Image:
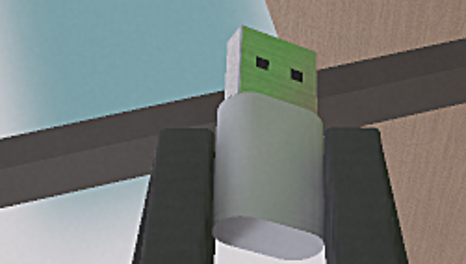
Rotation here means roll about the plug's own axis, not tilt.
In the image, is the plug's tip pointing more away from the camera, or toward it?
Away
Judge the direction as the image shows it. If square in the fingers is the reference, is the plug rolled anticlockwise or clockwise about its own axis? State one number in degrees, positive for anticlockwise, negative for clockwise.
-29
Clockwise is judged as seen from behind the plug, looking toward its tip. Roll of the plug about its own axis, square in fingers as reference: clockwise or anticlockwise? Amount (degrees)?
Clockwise, 29°
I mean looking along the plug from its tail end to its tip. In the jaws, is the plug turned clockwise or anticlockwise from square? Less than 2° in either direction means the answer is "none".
Clockwise
